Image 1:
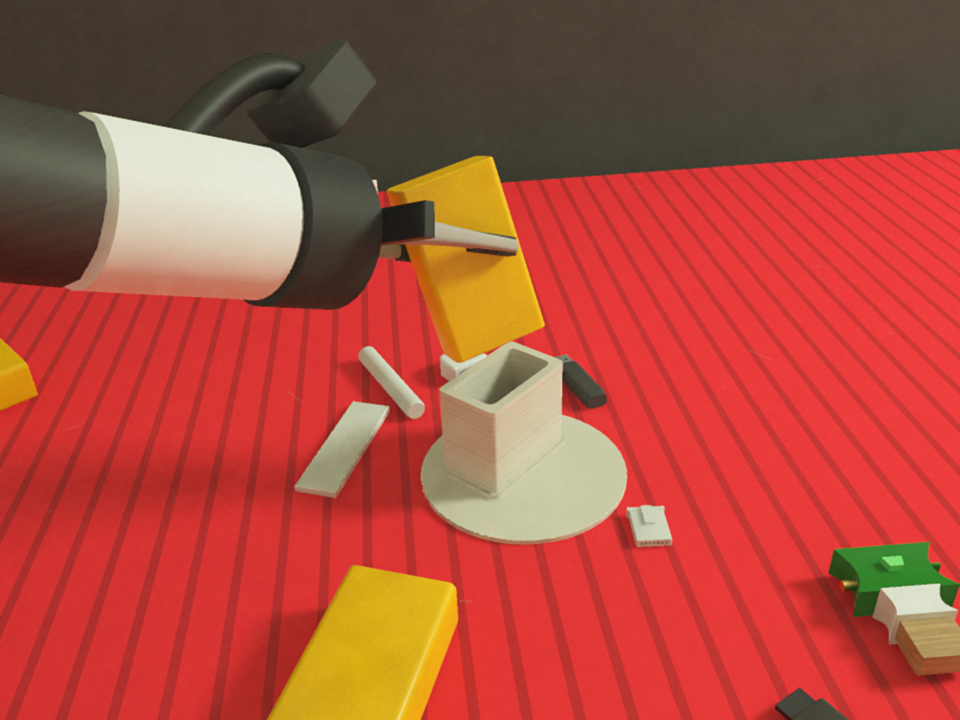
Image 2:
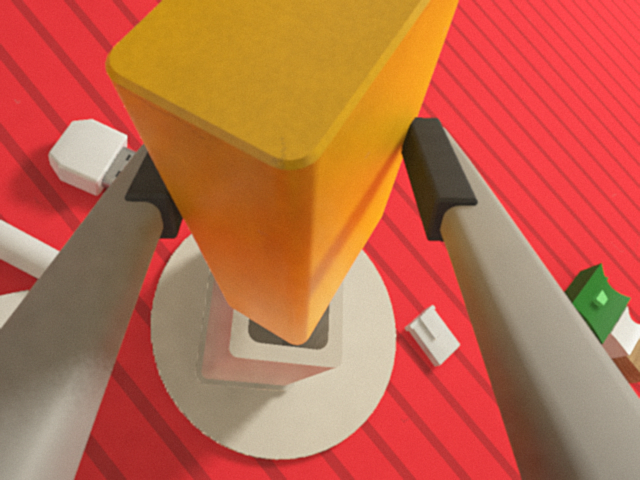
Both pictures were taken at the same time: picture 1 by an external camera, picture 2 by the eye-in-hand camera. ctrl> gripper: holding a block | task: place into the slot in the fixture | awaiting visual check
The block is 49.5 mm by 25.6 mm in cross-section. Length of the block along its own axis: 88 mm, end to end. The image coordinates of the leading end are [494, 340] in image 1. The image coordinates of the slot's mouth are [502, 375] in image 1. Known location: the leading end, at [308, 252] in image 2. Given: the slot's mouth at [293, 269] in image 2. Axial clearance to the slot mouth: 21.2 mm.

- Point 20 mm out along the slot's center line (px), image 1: [501, 342]
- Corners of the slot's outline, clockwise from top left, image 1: [451, 388], [511, 347], [551, 362], [491, 406]
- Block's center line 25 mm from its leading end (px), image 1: [479, 294]
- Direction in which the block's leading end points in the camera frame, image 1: [0.31, 0.90, 0.32]
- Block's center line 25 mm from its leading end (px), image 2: [309, 213]
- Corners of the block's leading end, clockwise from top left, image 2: [314, 172], [383, 208], [300, 346], [225, 301]
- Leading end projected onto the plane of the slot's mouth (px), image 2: [285, 275]
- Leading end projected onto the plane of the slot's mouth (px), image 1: [495, 375]

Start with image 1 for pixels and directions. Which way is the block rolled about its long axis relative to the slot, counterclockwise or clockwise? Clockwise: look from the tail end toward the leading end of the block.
Clockwise

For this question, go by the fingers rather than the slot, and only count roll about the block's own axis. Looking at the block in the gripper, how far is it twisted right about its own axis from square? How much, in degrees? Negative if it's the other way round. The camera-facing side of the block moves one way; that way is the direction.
-31

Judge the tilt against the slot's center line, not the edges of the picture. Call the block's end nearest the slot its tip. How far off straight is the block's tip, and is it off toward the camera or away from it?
12°, toward the camera

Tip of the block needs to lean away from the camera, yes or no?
Yes

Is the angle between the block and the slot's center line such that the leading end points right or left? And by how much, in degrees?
16 deg right

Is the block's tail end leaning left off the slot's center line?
Yes

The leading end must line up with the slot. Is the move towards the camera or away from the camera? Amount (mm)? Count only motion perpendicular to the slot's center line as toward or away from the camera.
0.2 mm away

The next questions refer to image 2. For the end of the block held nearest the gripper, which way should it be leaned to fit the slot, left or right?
right

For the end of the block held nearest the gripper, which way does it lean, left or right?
left
